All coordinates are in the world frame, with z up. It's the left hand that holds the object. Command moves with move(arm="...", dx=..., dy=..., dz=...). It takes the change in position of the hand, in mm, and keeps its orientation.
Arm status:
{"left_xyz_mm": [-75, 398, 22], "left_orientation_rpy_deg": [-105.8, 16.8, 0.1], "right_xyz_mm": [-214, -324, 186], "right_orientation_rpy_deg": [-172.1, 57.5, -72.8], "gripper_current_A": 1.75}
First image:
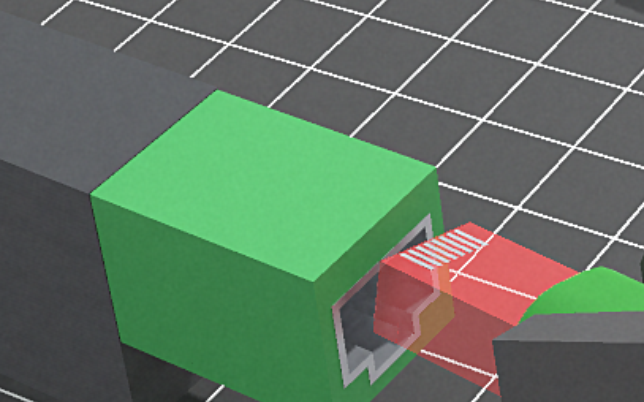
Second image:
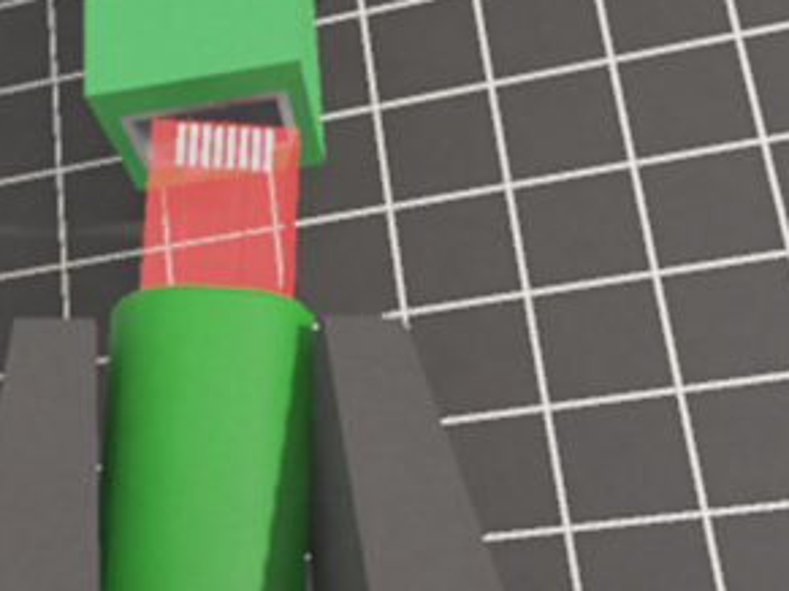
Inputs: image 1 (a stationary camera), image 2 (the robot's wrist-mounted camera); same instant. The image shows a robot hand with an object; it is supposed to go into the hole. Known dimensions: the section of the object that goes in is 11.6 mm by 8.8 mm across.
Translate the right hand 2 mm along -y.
move(arm="right", dx=0, dy=-2, dz=0)
